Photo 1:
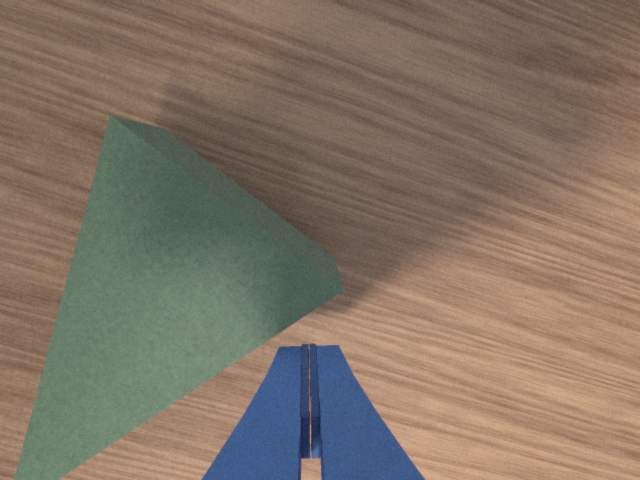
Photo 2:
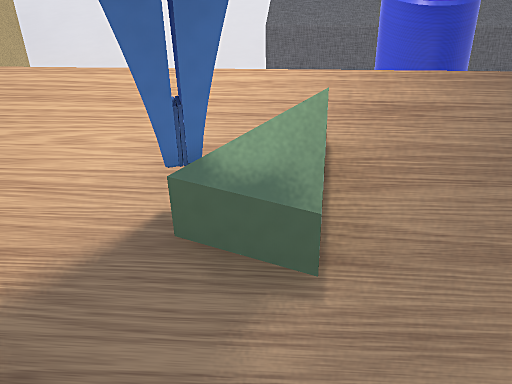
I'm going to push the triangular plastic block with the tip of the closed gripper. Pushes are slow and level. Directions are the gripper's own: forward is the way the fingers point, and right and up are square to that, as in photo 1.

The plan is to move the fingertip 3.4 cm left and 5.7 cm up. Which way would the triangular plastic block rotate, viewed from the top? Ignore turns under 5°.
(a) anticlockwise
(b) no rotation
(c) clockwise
a
